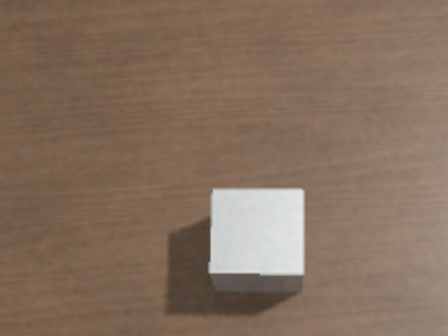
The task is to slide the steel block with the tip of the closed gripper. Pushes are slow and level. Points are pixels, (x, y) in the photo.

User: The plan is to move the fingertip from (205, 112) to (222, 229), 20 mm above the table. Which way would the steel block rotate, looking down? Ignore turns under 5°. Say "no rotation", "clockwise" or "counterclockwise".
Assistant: counterclockwise
